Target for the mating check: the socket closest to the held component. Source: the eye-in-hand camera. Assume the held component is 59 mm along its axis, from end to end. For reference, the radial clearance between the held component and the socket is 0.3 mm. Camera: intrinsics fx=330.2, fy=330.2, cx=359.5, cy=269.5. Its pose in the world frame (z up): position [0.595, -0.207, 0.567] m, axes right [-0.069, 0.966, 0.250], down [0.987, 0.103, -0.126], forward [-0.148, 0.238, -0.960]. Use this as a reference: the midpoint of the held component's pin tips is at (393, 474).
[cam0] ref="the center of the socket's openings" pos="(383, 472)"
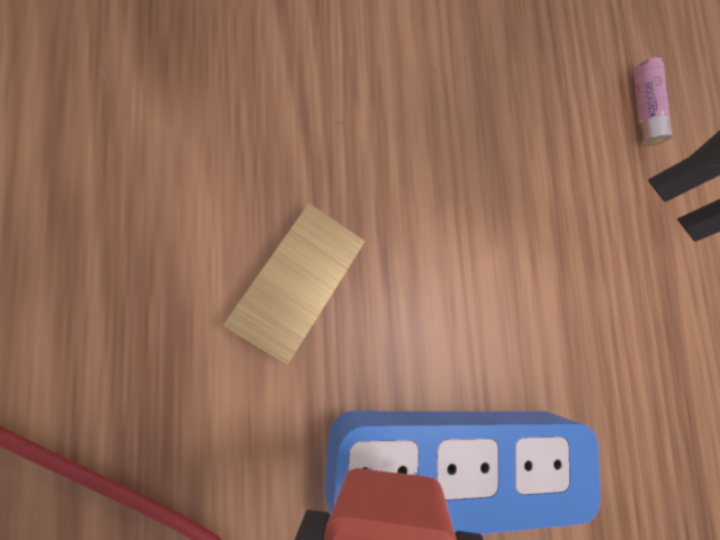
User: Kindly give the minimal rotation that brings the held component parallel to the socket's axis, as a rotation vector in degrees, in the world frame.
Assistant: [-21, 2, 0]
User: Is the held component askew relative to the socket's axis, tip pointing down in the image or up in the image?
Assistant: down
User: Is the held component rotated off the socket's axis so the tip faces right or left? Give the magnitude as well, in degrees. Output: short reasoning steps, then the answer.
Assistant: Tip at (393, 474)
30 mm back along its center line: (391, 509)
If it were straight, that would be at (422, 513)
The difference has a component of 28.3 px left
At about 2.61 px/mm, that's 28.3 / 2.61 = 10.8 mm
Its tail end leans asin(10.8 / 30) = 21° that way, so its tip points right
Final answer: right, 21 deg
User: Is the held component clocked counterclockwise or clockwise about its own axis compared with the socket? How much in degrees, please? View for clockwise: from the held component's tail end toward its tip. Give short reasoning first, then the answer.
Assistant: Across its tip, its midline runs from (367, 471) to (419, 477)
Matched to the socket, that would run from (367, 471) to (419, 477)
So it's rolled about 0°
Final answer: 0 deg
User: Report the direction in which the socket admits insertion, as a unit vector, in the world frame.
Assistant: [0.00, 0.00, -1.00]
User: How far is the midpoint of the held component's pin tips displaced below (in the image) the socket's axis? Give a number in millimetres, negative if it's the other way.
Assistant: -3.5
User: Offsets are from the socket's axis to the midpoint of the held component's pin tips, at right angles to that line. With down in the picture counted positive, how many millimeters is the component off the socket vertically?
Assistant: -3.5 mm
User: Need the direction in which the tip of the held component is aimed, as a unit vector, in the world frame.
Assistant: [0.03, 0.36, -0.93]
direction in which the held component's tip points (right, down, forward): [0.12, 0.18, 0.98]
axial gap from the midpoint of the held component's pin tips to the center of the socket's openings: 10.1 mm
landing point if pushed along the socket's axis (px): (386, 464)
